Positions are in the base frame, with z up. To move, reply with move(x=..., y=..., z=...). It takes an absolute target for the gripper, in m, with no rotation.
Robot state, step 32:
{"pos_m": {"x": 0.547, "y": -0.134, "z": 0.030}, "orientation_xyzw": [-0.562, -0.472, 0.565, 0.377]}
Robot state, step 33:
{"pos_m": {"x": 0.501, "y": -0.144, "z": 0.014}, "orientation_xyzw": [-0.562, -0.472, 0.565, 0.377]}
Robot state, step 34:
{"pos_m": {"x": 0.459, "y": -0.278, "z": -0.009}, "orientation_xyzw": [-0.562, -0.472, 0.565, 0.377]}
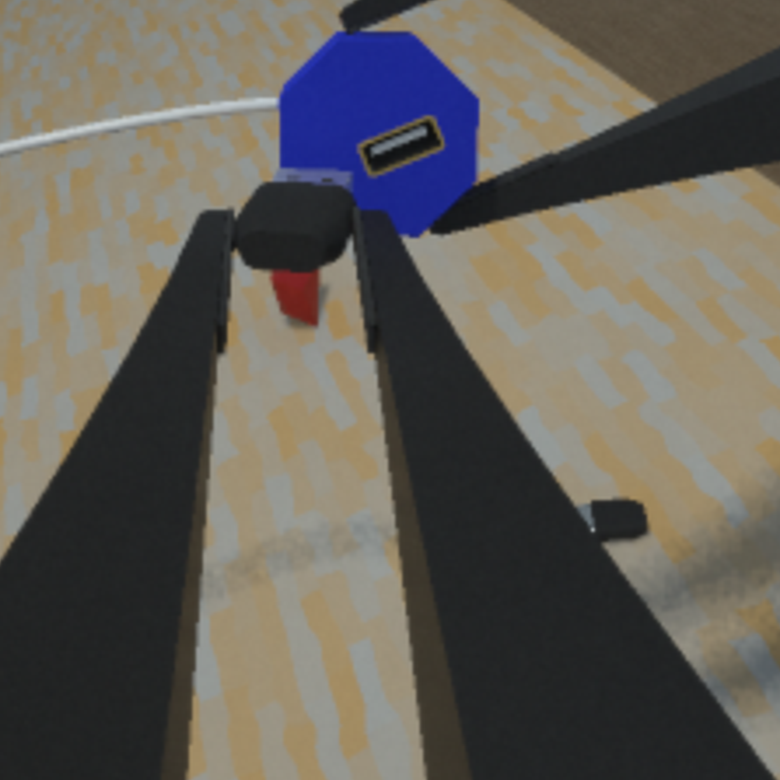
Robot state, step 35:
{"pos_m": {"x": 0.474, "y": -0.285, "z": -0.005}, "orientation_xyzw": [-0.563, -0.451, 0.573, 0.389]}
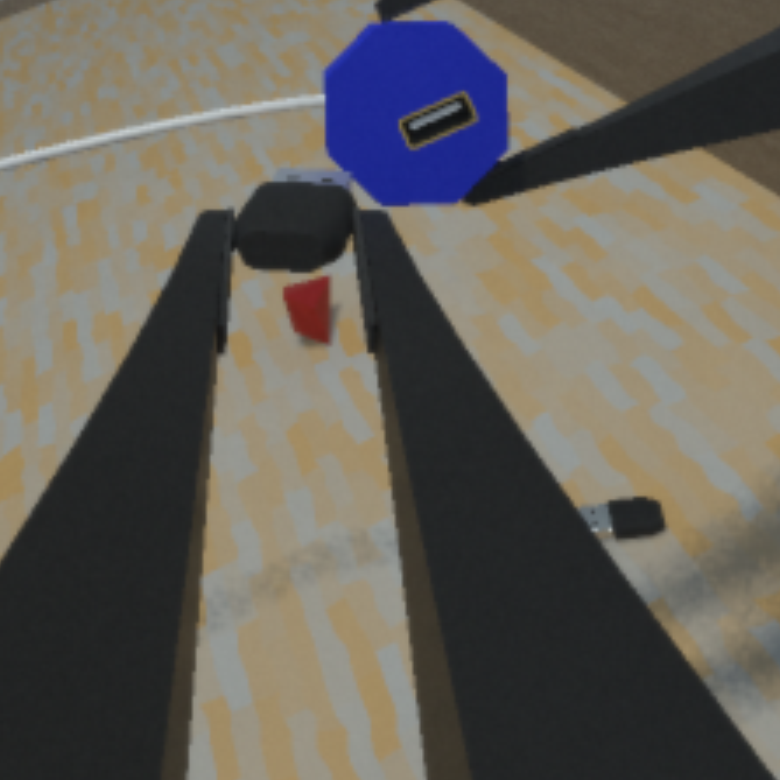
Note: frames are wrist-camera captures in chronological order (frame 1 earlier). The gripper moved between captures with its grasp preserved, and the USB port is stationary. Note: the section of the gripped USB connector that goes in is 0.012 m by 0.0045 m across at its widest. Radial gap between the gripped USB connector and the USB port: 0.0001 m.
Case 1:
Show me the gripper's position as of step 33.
{"x": 0.501, "y": -0.144, "z": 0.014}

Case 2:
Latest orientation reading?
[-0.563, -0.451, 0.573, 0.389]
